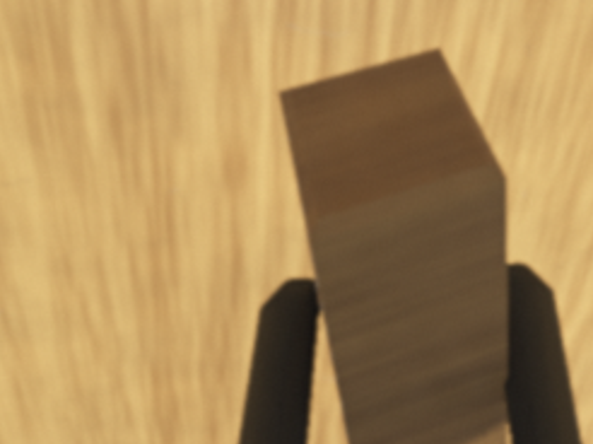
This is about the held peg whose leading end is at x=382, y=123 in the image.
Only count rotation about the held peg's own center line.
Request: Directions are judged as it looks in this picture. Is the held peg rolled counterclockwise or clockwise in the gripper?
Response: counterclockwise
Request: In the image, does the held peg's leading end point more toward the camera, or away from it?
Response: toward
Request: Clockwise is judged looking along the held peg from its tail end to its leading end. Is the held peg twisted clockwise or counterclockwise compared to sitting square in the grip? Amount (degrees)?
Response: clockwise, 17°
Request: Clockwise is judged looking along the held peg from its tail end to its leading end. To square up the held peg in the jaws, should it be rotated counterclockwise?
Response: yes
